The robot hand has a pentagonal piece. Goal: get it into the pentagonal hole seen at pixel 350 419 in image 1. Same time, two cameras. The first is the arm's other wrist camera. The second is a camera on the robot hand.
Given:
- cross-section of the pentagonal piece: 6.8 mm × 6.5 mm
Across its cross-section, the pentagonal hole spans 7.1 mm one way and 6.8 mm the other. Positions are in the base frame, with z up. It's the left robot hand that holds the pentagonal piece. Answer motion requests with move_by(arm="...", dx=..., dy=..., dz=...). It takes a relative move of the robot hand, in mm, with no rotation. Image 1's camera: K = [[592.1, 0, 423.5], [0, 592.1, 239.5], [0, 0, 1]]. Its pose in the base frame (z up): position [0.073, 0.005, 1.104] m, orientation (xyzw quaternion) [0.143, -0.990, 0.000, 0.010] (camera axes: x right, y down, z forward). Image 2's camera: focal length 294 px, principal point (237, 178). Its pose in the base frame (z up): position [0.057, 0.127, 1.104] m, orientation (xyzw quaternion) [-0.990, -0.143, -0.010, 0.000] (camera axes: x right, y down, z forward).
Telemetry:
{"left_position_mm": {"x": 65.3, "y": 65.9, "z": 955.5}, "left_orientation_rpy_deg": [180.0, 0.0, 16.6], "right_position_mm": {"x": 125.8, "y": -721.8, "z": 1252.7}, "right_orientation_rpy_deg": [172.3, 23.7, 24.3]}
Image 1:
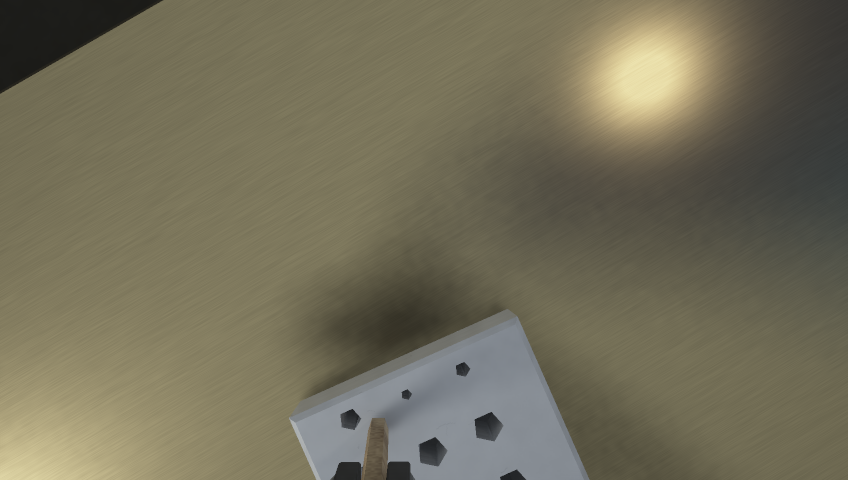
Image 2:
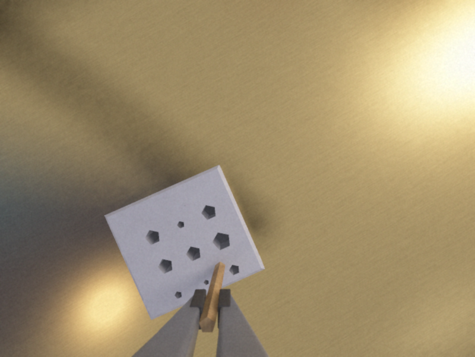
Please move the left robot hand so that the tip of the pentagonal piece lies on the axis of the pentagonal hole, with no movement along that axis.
move_by(arm="left", dx=9.7, dy=0.5, dz=0.0)
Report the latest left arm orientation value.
[180.0, 0.0, 16.6]
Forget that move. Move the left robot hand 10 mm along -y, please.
move_by(arm="left", dx=0.0, dy=-10.0, dz=0.0)
